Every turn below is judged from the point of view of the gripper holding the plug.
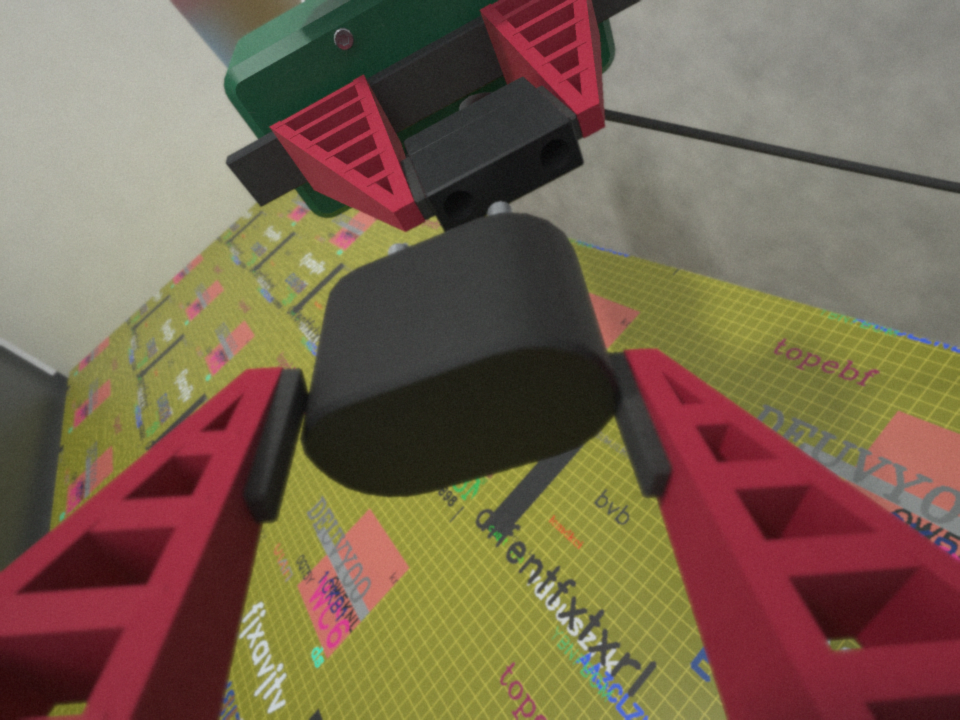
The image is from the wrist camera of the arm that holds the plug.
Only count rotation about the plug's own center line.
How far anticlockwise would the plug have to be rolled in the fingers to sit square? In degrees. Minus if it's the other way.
-23
